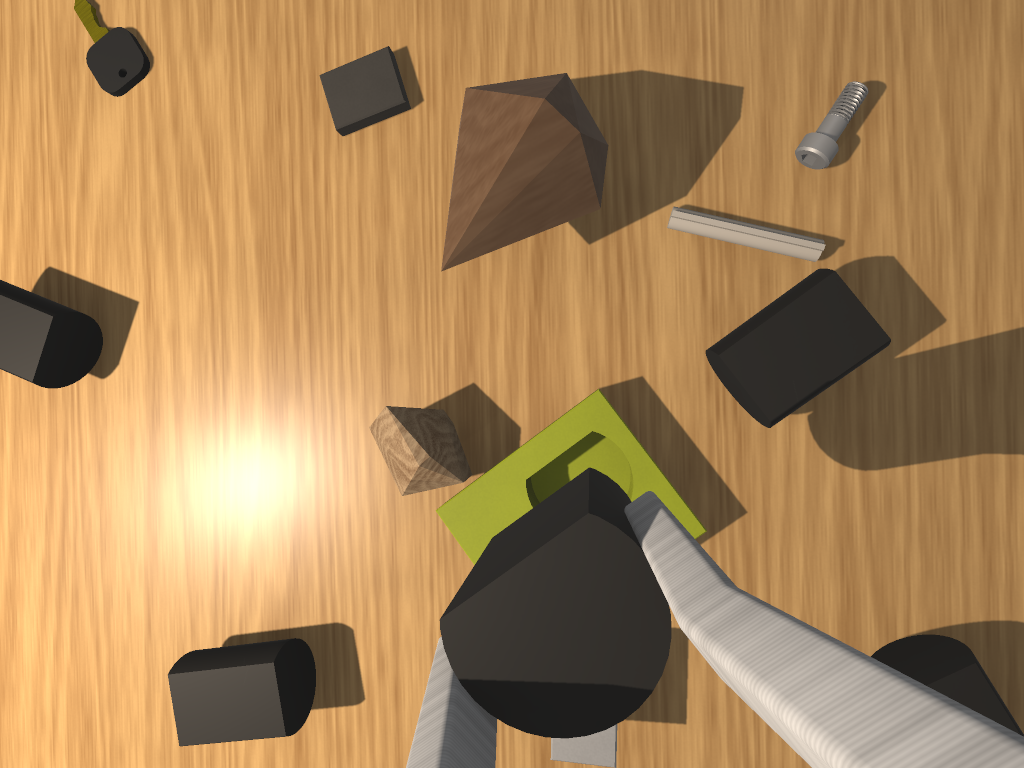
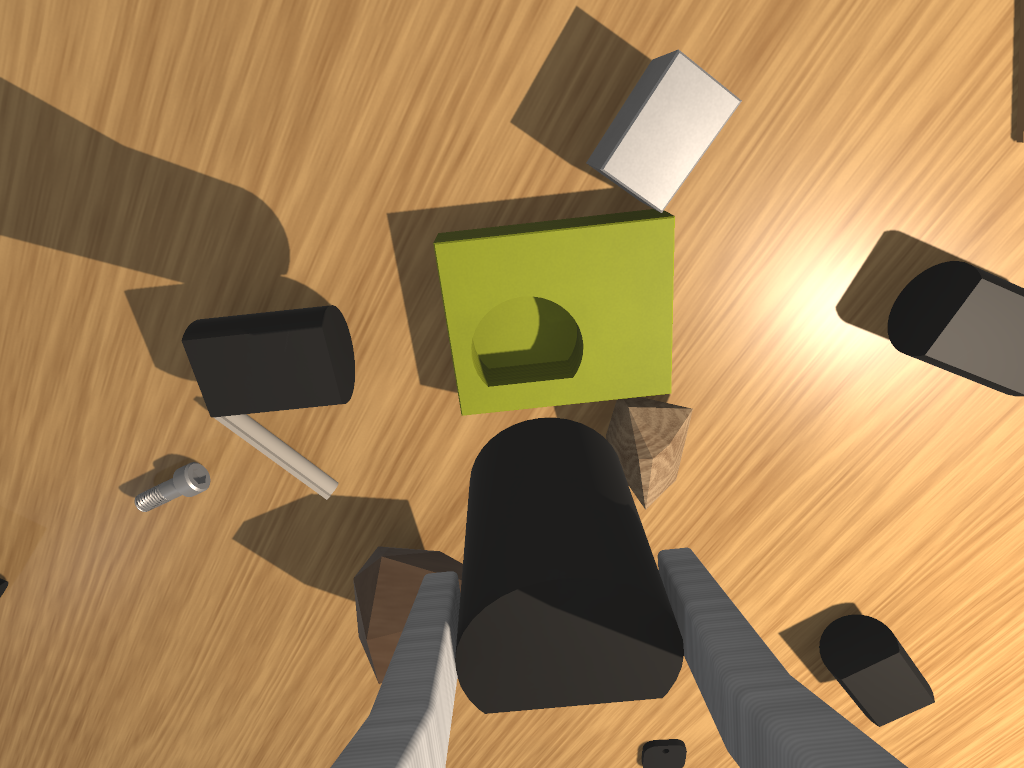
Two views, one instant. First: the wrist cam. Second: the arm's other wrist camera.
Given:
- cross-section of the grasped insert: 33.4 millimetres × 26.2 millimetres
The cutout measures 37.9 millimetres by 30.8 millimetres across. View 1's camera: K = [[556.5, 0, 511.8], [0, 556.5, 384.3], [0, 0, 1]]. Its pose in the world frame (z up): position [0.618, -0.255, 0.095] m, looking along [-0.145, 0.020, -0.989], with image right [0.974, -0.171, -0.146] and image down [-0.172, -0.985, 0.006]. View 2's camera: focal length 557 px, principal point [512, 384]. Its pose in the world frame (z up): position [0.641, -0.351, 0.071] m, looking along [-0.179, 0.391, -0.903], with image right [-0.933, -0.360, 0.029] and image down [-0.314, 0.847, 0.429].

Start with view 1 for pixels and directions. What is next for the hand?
It's lined up and straight, so guide it straight in.
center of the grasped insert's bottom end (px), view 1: [565, 537]
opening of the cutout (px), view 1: [578, 482]
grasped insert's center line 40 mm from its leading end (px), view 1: [554, 610]
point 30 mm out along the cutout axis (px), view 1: [576, 500]
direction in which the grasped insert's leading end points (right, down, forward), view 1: [0.14, 0.00, 0.99]
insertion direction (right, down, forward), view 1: [0.15, -0.01, 0.99]
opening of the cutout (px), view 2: [527, 350]
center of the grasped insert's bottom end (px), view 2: [546, 484]
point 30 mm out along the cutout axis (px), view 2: [532, 389]
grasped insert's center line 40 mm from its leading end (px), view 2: [566, 639]
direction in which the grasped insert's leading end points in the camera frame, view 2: [-0.02, -0.43, 0.90]
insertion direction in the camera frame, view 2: [-0.03, -0.43, 0.90]
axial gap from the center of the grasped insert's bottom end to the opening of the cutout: 74.5 mm
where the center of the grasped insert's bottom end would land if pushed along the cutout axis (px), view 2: [527, 354]
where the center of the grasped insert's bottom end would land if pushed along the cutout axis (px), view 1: [576, 479]
